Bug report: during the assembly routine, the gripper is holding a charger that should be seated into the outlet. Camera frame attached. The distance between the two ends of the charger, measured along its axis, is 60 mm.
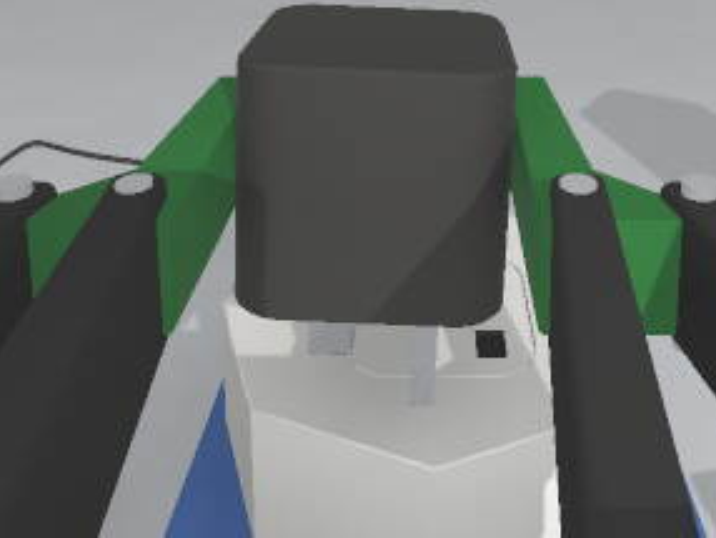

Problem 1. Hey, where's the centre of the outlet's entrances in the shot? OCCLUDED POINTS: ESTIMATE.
(440, 309)
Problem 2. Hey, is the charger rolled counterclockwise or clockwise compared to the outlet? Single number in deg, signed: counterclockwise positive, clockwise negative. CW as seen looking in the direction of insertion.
0
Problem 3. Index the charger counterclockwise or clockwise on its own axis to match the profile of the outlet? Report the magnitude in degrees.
0 degrees
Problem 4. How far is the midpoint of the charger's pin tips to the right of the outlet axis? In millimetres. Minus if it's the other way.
-13
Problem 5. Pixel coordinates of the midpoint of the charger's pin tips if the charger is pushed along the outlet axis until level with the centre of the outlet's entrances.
(371, 363)
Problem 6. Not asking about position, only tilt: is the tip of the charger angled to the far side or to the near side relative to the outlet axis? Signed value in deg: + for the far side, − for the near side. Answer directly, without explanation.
0
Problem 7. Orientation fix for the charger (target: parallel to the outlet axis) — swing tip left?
No
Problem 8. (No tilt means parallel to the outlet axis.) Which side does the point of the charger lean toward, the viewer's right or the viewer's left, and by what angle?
The viewer's left, 3°
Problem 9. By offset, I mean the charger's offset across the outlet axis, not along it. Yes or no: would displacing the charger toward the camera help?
No
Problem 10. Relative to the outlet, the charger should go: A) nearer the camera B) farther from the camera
B
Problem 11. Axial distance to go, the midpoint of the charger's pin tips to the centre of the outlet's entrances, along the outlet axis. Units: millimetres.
3 mm
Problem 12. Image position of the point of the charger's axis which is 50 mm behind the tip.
(381, 89)
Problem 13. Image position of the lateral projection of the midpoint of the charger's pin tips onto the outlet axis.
(440, 297)
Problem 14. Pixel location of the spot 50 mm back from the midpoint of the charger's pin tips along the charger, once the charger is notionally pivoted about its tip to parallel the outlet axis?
(368, 89)
